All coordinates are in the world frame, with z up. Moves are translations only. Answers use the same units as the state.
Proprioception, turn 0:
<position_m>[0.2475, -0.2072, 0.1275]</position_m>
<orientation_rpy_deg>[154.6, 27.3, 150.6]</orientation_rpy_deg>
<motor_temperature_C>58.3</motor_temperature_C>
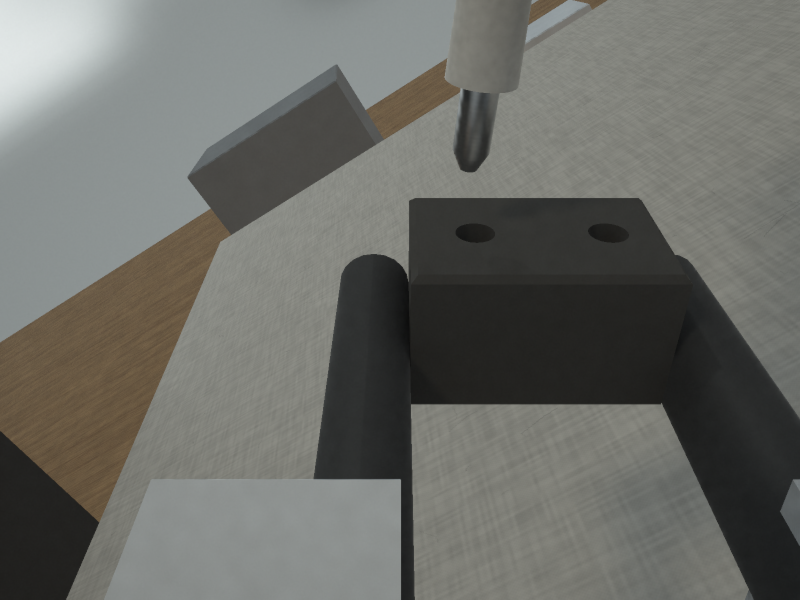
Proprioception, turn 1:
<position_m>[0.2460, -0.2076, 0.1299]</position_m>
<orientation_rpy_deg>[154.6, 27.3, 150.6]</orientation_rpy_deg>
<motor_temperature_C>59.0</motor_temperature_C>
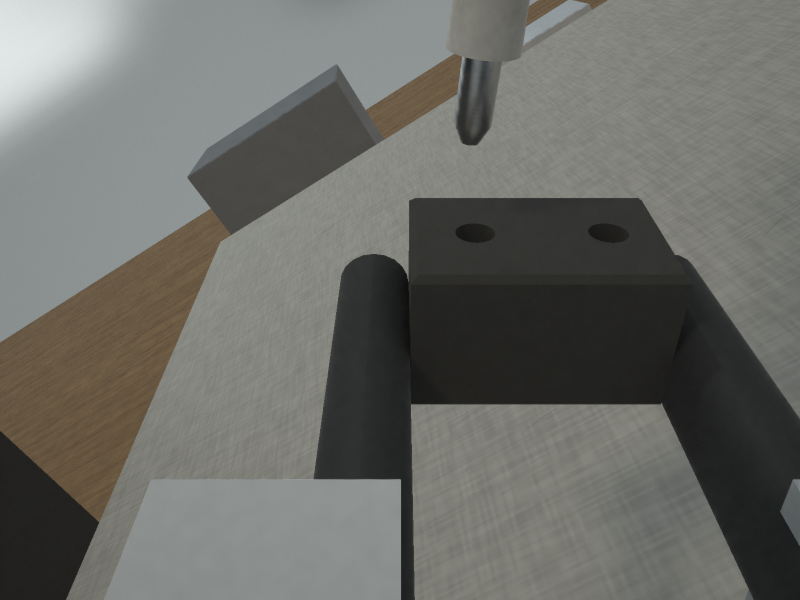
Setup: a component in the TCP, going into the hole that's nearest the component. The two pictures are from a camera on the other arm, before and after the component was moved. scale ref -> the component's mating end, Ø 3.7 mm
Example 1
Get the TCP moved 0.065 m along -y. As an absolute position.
[0.2460, -0.2726, 0.1299]

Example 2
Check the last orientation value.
[154.6, 27.3, 150.6]
